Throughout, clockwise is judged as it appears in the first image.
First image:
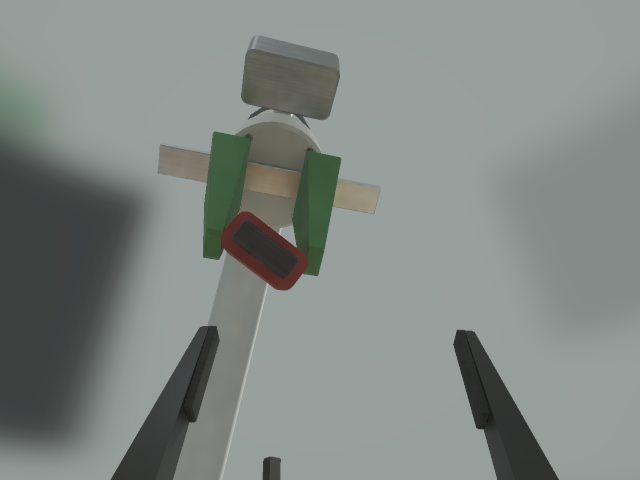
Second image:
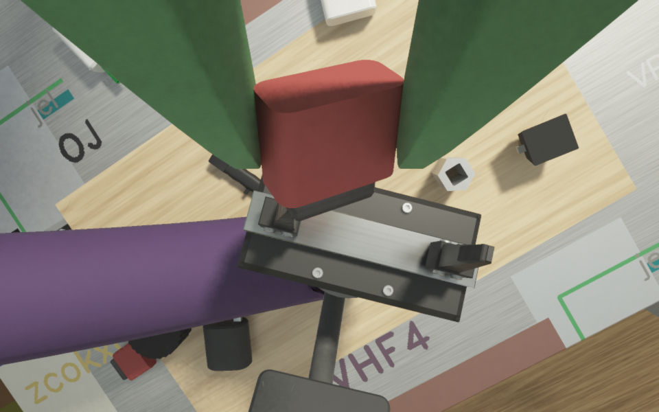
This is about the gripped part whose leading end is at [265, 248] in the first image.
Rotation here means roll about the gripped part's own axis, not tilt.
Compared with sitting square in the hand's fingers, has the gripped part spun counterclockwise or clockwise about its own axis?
clockwise
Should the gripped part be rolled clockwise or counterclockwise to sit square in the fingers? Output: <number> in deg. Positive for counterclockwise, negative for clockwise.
28
